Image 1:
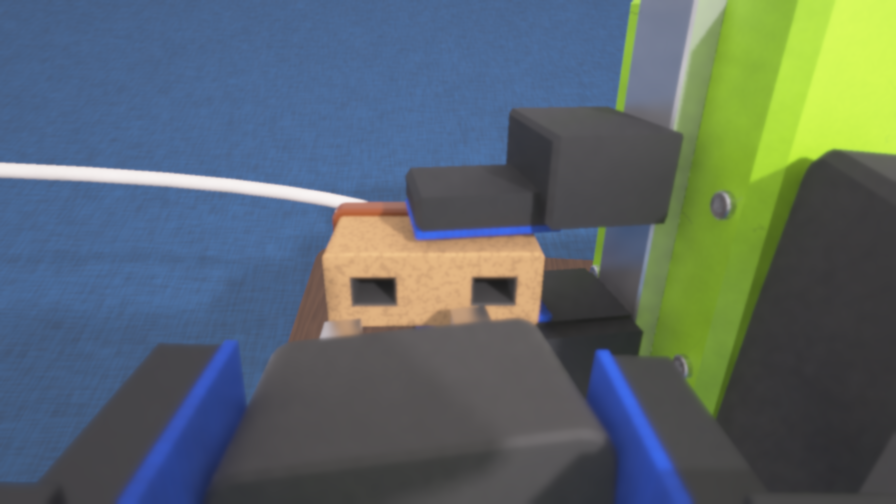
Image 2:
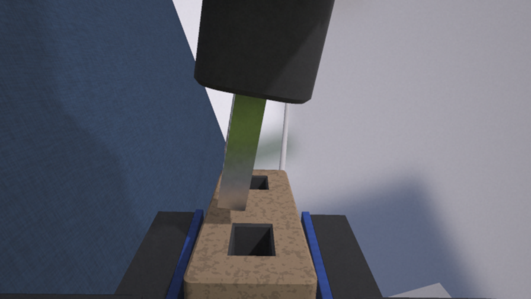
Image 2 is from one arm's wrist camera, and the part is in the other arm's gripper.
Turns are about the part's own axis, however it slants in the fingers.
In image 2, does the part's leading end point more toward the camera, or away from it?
Away

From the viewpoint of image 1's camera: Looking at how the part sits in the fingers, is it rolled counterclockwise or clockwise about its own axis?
Counterclockwise

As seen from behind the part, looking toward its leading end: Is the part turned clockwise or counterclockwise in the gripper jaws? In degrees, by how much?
Counterclockwise, 6.5°
